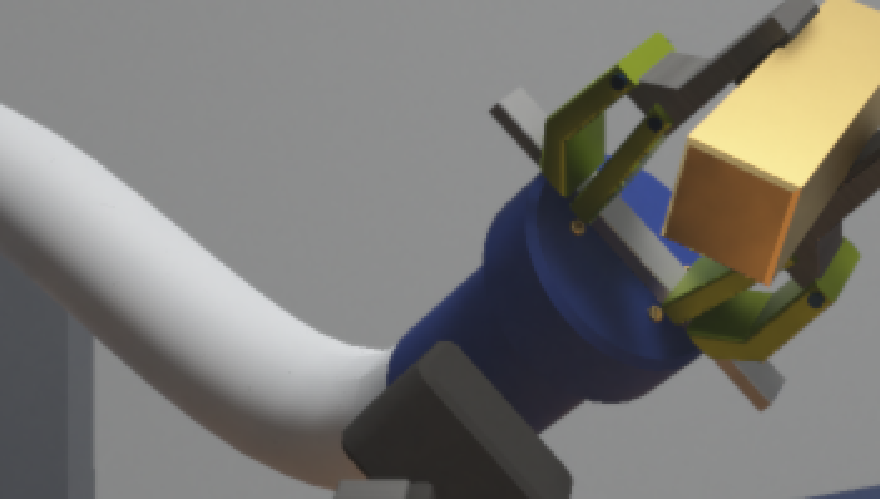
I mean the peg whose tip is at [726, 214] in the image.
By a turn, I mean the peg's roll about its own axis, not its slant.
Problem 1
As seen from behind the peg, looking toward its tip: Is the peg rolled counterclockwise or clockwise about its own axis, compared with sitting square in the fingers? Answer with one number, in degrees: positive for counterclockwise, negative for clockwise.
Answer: -29
